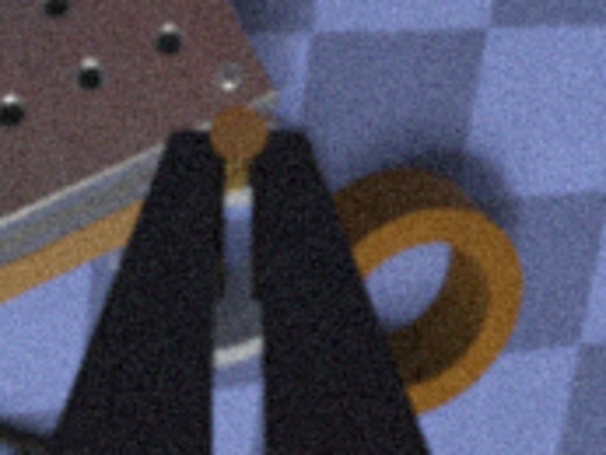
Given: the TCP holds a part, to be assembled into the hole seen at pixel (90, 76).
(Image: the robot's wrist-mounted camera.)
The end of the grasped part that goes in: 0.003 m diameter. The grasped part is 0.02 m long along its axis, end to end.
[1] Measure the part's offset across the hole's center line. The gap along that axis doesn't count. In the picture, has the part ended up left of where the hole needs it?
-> No
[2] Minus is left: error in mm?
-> 18.4 mm
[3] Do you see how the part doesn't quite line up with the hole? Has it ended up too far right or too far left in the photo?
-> It's ended up too far right.
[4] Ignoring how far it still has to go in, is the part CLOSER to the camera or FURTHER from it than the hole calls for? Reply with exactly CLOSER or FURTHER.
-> CLOSER
